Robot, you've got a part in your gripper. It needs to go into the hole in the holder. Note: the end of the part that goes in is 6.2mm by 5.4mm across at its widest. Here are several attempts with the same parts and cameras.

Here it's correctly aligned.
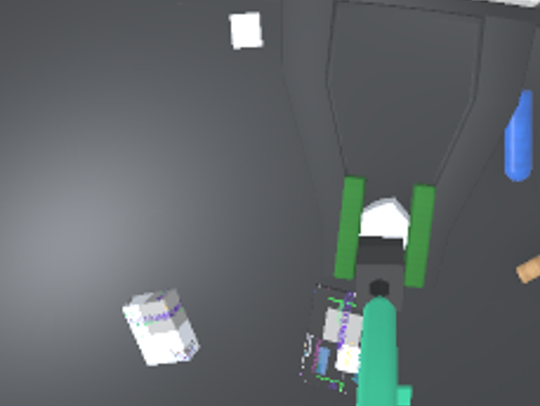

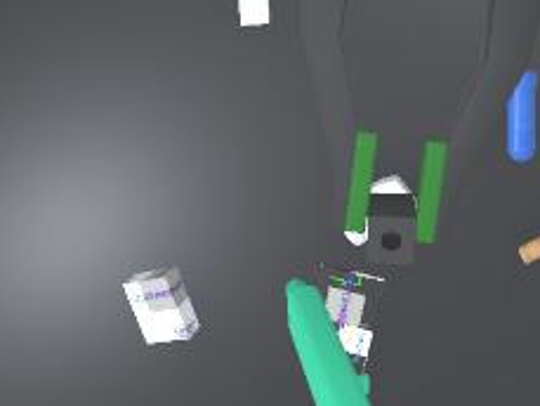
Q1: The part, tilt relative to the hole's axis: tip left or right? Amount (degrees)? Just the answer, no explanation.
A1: 19° left
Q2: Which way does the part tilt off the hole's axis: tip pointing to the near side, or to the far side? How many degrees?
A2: 3° to the near side
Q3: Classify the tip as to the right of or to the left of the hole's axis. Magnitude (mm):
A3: 25.8 mm left
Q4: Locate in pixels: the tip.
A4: x=295, y=287
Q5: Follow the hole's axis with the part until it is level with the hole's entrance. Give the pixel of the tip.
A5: x=303, y=257
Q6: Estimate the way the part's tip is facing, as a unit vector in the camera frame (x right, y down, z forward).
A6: [-0.24, -0.44, 0.87]

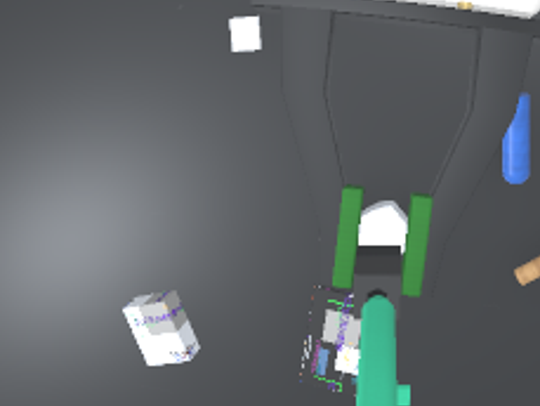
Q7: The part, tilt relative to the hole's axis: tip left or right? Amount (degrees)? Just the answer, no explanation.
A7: 0°
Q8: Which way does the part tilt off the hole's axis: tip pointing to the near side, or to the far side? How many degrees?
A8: 0°
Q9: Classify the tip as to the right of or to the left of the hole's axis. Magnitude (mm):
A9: 0.3 mm right
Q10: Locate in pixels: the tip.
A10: x=378, y=303
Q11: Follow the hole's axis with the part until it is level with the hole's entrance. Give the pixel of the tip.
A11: x=378, y=285
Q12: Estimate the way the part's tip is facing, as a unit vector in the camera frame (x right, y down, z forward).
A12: [0.07, -0.37, 0.93]

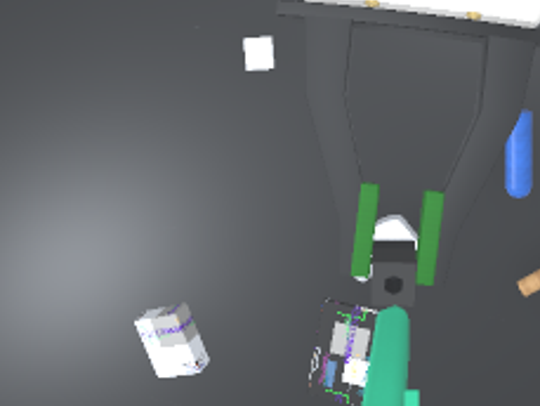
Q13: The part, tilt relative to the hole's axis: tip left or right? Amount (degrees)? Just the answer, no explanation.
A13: 3° right
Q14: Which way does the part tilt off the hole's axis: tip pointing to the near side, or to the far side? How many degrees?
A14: 0°
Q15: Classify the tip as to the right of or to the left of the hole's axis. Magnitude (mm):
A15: 0.2 mm right
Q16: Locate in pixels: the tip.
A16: x=395, y=313
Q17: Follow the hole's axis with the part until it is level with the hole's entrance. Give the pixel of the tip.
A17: x=394, y=278
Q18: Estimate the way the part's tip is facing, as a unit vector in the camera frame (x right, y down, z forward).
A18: [0.14, -0.33, 0.93]

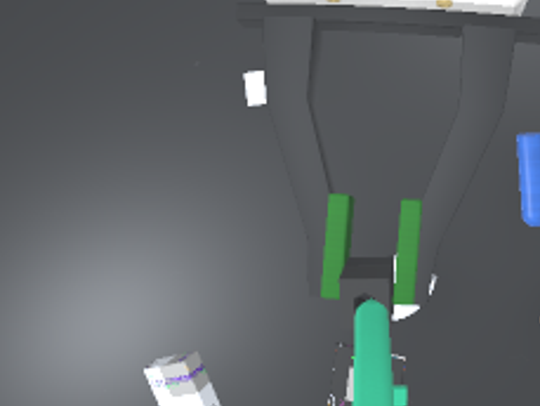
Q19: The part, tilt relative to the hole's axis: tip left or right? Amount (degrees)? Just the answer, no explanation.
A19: 6° left
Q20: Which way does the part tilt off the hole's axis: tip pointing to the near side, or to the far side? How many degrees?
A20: 5° to the near side
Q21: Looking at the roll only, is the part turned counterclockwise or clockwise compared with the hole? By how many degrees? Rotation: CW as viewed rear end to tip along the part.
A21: 2° clockwise
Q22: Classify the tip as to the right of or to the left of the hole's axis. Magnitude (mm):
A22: 1.9 mm right
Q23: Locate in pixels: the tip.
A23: x=371, y=307
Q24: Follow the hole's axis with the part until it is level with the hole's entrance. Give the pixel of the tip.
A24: x=371, y=306
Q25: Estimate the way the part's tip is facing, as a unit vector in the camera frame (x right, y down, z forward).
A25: [0.05, -0.35, 0.93]

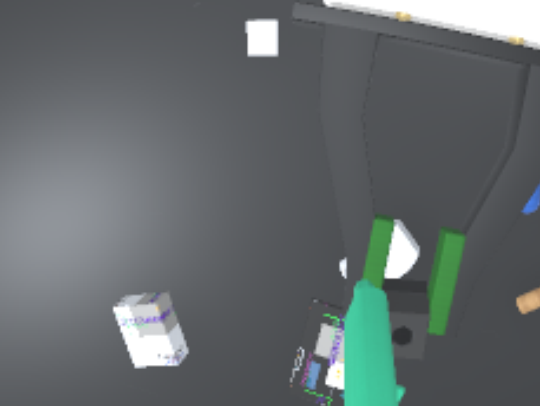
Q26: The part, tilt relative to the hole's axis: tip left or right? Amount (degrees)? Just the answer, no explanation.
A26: 3° left
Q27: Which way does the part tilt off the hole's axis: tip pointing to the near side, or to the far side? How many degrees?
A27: 4° to the near side
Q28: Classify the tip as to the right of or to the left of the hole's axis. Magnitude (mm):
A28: 11.2 mm left
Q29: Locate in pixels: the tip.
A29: x=364, y=287
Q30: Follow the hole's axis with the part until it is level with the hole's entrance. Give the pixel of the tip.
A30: x=364, y=285
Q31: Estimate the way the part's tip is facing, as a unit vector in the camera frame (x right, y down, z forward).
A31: [0.02, -0.44, 0.90]
